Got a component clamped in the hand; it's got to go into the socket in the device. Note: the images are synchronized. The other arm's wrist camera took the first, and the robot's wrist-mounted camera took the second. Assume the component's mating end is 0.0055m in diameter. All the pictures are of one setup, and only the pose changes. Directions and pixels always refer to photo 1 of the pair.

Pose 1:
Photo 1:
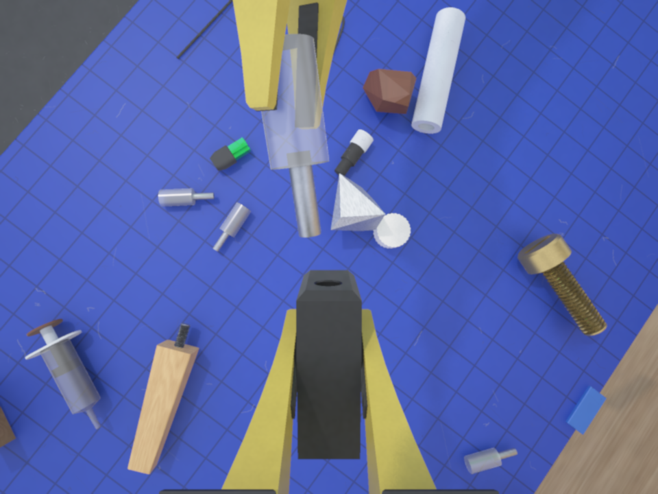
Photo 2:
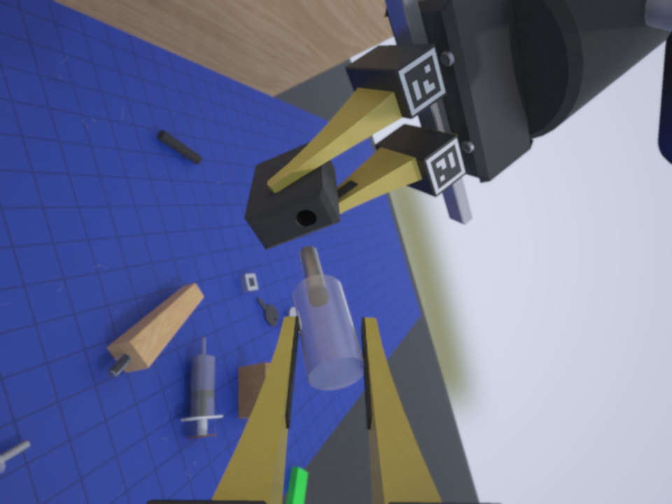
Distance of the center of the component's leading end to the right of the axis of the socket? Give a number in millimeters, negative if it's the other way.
-4.3
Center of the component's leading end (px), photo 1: (310, 234)
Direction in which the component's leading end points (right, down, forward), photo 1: [0.13, 0.96, 0.25]

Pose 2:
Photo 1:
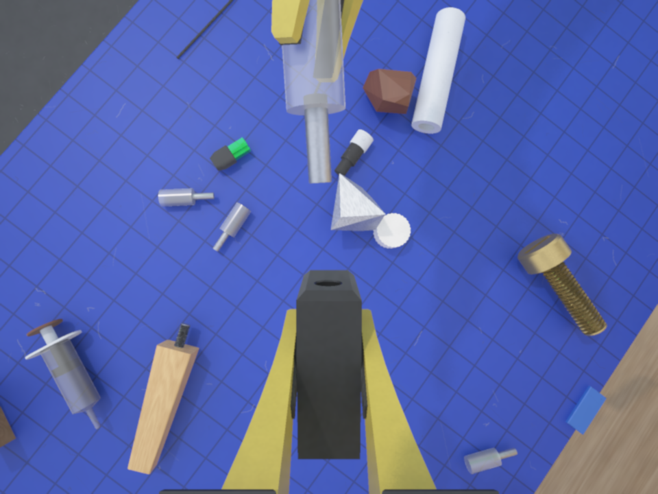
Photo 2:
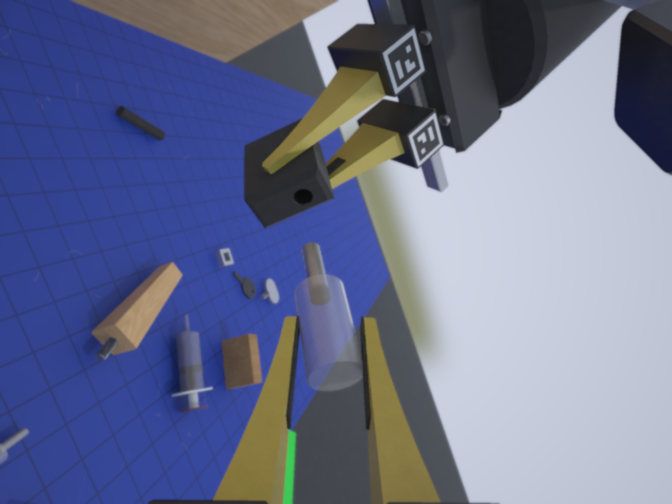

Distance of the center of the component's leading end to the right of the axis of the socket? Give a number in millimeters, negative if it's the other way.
-1.8
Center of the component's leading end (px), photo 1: (320, 182)
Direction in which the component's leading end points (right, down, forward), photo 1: [0.06, 0.99, 0.14]

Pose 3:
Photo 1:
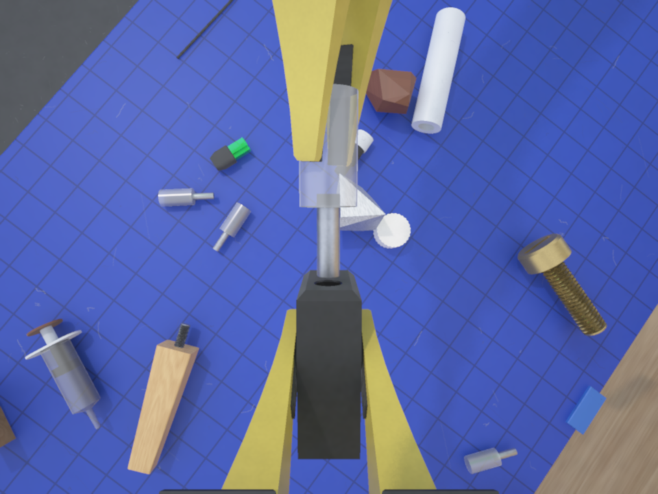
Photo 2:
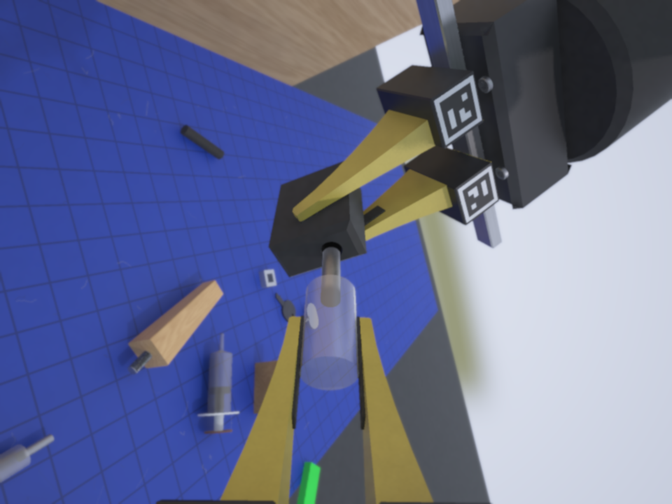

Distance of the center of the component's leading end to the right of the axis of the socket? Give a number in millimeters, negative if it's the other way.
0.1
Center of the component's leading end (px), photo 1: (328, 275)
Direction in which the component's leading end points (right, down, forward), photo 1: [0.00, 0.99, 0.13]
